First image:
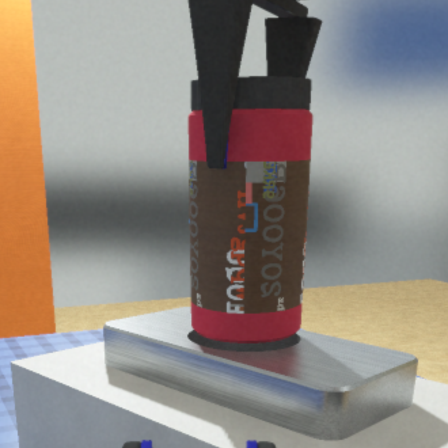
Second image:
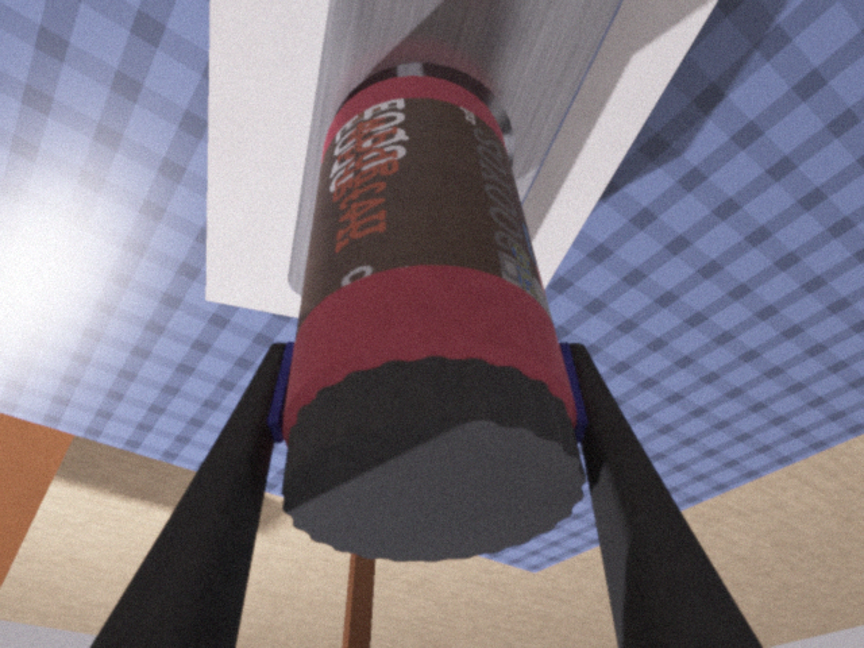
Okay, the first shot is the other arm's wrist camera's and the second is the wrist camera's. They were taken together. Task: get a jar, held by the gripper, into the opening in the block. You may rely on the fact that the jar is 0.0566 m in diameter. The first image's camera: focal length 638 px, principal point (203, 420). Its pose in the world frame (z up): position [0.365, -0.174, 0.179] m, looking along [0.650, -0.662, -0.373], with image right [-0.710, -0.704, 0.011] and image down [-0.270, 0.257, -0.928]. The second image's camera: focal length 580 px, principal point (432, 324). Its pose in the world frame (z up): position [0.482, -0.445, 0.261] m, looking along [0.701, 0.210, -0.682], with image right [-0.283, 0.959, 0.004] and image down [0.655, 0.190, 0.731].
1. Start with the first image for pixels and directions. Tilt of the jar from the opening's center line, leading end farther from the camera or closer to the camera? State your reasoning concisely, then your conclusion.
If it were straight, the jar would be seen about 76° from end-on
It's seen about 74° from end-on
Its rear end leans 76 - 74 = 2° closer to the camera, so its leading end points farther from the camera
So: Farther
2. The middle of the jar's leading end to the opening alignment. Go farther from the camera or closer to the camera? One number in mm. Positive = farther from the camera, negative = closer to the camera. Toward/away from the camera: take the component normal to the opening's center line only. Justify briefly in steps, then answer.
The first image: leading end at (245, 328), opening at (243, 336)
The second image: leading end at (414, 162), opening at (421, 156)
Let g be the gap along the axis, d the offset away from the first image's camera, and s the offset to the right in the first image
s ≈ 0.8 mm
In the first image it looks 4.2 mm out along the axis: 0.97 g + 0.25 d = 4.2
In the second image it looks -2.2 mm across the axis (right is positive): -0.9 d - 0.44 s = -2.2
Solving: g = 3.8 mm, d = 2.1 mm
So: -2.1
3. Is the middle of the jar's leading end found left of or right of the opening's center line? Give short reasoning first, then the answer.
Leading end at (245, 328), opening at (243, 336)
Gap along the axis ≈ 3.9 mm
Pushed straight in, it lands at (245, 335)
Its miss has a component of 1.5 px right
Scale that way ≈ 1.93 px/mm
Offset = 1.5 / 1.93 = 0.8 mm
So: Right
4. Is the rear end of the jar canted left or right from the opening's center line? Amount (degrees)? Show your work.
Leading end at (245, 328)
50 mm back along its center line: (247, 228)
If it were straight, that would be at (249, 228)
The difference has a component of 1.5 px left
At about 2.05 px/mm, that's 1.5 / 2.05 = 0.7 mm
Its rear end leans asin(0.7 / 50) = 1° that way, so its leading end points right
So: Left, 1°
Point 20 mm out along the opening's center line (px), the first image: (245, 297)
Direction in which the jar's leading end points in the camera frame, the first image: [0.01, 0.91, 0.41]
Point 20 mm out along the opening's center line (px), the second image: (421, 192)
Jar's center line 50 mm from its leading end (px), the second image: (421, 268)
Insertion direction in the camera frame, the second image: [0.00, -0.73, 0.68]
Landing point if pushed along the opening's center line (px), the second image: (415, 156)
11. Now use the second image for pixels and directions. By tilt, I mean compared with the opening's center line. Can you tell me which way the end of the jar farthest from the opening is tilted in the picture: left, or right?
Right
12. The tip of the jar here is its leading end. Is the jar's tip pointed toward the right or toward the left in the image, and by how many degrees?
Toward the left, 3°
